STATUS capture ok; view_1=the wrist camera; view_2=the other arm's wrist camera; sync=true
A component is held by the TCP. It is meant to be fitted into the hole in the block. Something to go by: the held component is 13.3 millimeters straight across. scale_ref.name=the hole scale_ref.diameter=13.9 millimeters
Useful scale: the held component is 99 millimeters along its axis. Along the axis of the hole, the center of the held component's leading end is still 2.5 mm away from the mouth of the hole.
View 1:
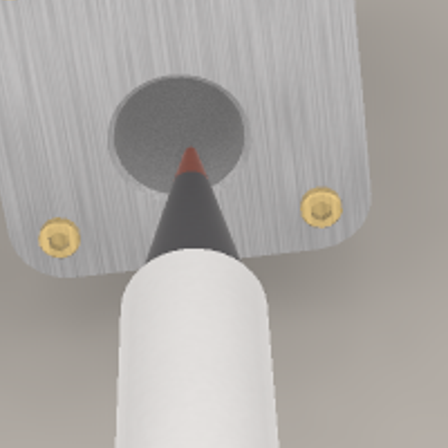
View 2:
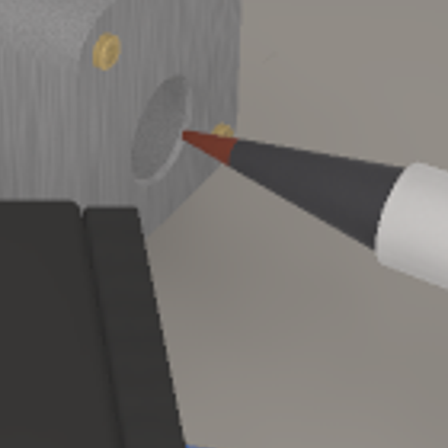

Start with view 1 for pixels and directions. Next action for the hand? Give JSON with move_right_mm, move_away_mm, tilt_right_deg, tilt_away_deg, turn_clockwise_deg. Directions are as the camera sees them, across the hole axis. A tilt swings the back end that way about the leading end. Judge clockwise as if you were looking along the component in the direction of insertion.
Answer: {"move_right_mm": -1.2, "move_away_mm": -0.2, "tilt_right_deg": 0, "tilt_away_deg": 0, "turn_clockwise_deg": 0}
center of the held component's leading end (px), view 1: [190, 152]
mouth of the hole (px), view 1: [179, 140]
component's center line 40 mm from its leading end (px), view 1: [195, 368]
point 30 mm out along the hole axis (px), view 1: [181, 291]
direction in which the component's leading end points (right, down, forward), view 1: [0.00, -0.55, 0.84]
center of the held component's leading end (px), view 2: [184, 134]
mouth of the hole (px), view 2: [162, 130]
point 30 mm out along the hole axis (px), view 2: [373, 207]
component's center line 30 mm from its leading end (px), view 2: [395, 211]
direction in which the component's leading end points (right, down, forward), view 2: [-0.78, -0.31, 0.54]
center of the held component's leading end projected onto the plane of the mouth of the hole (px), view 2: [167, 128]
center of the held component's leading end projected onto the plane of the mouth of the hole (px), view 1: [190, 141]

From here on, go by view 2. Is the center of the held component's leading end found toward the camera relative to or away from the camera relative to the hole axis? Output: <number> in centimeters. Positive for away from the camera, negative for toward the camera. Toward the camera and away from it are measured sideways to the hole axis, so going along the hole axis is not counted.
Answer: 0.1

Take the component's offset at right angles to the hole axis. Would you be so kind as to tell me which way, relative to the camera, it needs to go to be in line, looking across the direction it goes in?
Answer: Toward the camera
